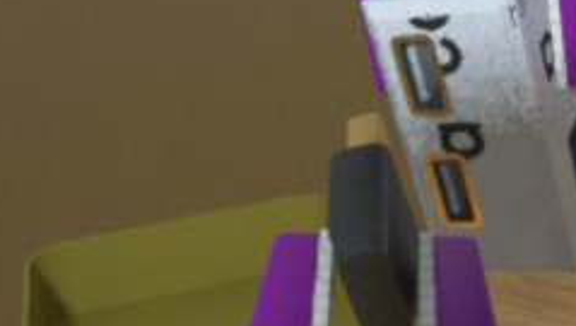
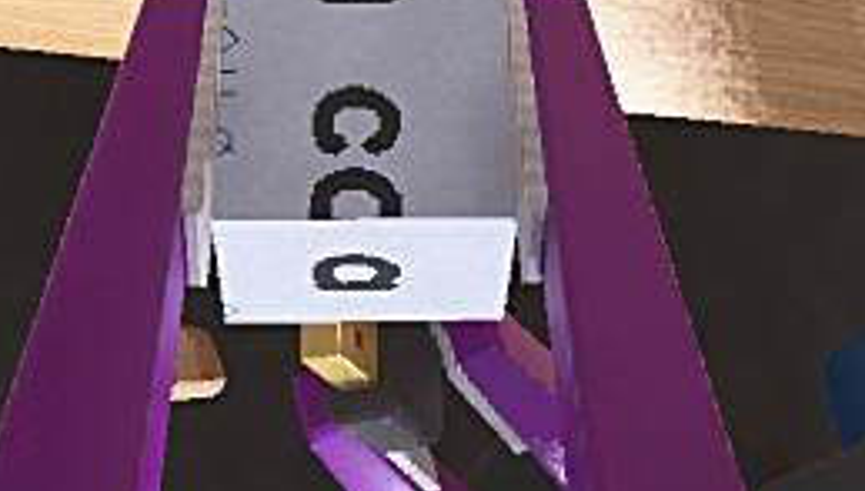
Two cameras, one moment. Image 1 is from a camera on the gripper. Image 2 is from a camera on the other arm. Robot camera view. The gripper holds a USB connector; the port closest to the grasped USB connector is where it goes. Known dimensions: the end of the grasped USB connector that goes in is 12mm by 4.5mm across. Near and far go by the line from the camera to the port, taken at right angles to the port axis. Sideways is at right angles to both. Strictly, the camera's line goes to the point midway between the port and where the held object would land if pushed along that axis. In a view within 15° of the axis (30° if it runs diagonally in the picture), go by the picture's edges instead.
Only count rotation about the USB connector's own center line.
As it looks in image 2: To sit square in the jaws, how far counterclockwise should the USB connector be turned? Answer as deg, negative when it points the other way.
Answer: +17
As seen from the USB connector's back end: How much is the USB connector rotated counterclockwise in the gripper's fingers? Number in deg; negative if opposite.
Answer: +17
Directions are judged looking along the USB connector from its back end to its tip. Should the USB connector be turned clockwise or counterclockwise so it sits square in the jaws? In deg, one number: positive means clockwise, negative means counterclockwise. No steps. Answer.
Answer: +17
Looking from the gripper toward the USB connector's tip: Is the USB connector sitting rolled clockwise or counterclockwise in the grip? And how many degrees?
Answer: Counterclockwise, 17°
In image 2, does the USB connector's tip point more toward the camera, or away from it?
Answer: Toward
